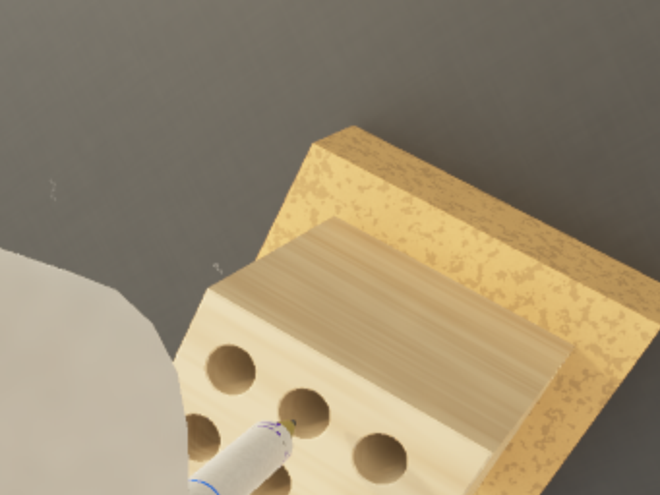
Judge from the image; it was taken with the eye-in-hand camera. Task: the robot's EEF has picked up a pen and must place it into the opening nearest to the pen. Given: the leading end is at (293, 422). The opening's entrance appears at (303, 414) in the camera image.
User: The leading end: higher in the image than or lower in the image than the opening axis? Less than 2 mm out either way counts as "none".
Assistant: higher
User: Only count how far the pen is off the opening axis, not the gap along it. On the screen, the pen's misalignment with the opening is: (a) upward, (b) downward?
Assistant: (a) upward
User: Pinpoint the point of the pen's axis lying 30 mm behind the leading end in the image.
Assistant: (226, 480)
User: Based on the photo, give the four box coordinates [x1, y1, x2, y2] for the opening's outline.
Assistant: [278, 388, 329, 439]
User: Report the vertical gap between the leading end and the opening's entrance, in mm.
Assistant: 12 mm
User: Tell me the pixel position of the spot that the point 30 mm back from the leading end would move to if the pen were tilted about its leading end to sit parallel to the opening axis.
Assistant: (226, 480)
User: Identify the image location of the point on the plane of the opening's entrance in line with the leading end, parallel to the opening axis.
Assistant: (316, 402)
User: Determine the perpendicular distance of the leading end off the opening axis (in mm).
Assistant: 4 mm
